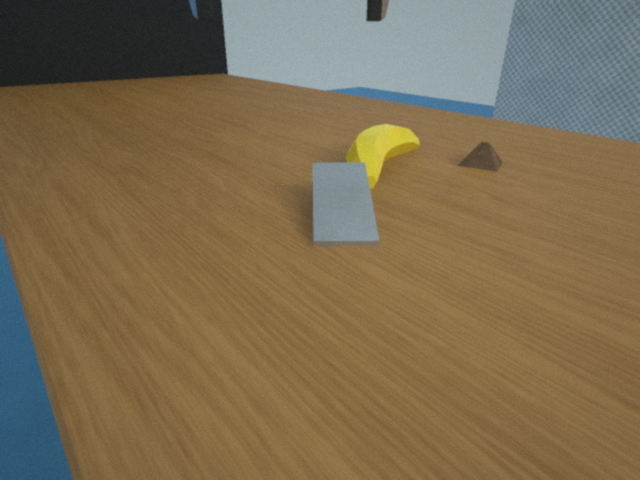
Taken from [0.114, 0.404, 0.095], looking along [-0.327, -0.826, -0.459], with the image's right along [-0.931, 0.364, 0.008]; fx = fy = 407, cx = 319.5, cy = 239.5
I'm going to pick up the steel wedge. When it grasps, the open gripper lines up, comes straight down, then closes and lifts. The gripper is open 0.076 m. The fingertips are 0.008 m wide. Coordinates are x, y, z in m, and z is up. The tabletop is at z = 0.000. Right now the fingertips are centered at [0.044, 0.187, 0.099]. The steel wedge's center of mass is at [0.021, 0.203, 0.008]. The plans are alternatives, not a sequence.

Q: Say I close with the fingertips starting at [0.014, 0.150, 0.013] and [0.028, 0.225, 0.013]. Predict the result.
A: It slips out of the fingers as they lift.

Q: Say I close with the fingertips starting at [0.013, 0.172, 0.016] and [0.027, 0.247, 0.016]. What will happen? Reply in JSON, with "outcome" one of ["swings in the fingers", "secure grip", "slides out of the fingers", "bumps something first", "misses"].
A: {"outcome": "slides out of the fingers"}

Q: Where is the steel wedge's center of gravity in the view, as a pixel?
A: [340, 199]
